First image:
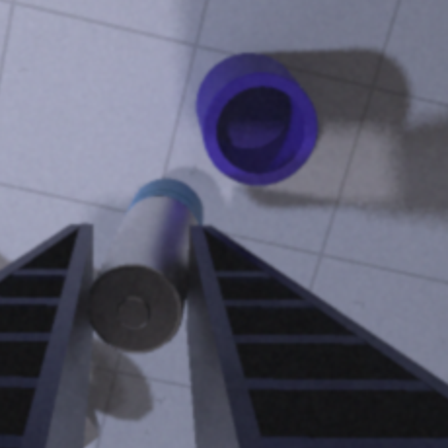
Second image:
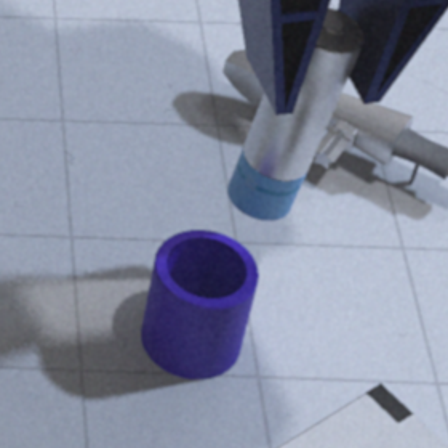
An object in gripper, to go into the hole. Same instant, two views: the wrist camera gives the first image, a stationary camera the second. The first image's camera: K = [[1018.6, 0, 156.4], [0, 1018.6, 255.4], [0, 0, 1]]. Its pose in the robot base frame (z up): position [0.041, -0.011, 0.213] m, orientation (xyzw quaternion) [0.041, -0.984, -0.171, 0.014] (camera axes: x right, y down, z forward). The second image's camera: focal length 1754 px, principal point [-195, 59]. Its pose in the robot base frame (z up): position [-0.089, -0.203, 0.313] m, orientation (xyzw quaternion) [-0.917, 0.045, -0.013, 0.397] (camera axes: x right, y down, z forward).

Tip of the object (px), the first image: [167, 213]
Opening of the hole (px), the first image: [260, 130]
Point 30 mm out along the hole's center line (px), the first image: [281, 172]
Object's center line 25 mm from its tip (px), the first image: [152, 255]
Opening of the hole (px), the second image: [206, 267]
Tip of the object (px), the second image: [258, 197]
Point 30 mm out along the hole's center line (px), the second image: [228, 170]
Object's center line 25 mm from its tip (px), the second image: [292, 117]
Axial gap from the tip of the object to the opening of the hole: 0.9 mm
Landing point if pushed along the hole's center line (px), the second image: [258, 200]
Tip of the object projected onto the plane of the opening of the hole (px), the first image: [167, 212]
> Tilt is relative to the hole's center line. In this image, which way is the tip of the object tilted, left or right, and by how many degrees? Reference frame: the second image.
Left, 6 degrees
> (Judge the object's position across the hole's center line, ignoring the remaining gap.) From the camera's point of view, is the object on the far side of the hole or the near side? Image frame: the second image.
The far side
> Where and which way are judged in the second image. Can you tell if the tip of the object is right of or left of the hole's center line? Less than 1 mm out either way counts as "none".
Right
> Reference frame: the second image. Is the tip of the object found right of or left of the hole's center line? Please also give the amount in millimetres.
7.3 mm right
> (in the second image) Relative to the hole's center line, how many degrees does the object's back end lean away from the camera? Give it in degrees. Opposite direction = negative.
3
